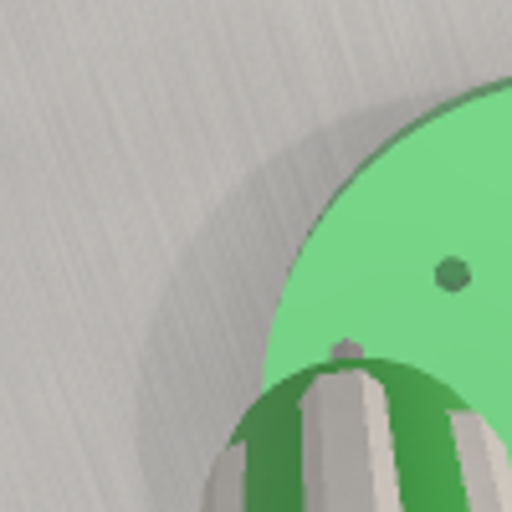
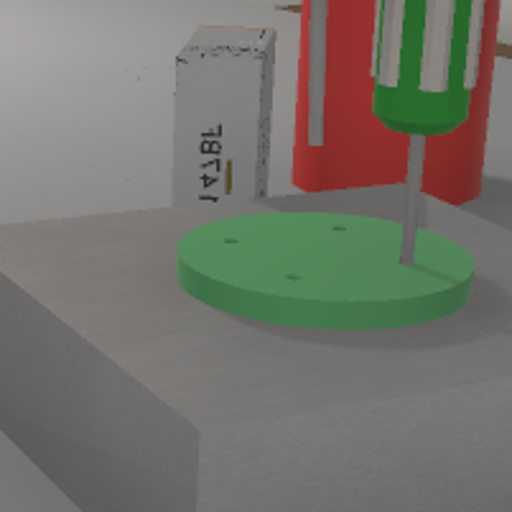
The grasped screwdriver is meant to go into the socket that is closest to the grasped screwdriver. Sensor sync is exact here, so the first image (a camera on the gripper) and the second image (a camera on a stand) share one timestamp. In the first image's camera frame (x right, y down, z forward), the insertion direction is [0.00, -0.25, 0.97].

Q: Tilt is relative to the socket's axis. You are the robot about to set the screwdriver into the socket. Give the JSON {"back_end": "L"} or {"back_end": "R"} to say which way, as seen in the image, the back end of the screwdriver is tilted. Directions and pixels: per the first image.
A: {"back_end": "R"}

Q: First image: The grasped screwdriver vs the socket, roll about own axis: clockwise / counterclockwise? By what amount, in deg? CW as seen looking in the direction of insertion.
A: Hard to tell from this view: probably between 24.0° clockwise and 12.0° counterclockwise. I'd look again from closer, or from another side.

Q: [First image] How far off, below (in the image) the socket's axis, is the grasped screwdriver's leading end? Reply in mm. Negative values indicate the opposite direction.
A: -0.9

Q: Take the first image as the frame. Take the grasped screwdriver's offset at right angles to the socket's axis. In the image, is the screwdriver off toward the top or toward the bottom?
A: Top

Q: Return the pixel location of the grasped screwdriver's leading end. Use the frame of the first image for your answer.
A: [346, 356]

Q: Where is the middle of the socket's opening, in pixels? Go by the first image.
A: [452, 274]

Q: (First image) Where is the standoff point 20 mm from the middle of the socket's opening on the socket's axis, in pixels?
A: [449, 332]

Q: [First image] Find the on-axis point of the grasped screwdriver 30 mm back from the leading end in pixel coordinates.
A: [356, 464]

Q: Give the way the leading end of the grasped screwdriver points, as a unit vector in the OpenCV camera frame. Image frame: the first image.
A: [-0.08, -0.24, 0.97]

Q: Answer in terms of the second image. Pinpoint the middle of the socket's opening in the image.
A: [294, 277]

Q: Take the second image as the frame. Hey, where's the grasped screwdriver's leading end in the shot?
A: [315, 145]

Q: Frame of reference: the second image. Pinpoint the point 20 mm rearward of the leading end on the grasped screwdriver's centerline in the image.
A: [317, 43]

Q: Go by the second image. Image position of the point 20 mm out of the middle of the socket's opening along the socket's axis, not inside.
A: [299, 185]

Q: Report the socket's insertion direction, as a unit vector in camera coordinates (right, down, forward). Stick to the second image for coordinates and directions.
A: [-0.04, 0.92, 0.38]

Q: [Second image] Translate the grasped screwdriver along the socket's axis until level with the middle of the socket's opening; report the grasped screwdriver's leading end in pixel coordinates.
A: [306, 290]

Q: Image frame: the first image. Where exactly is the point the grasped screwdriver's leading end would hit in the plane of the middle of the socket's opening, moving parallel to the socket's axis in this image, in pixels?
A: [362, 265]
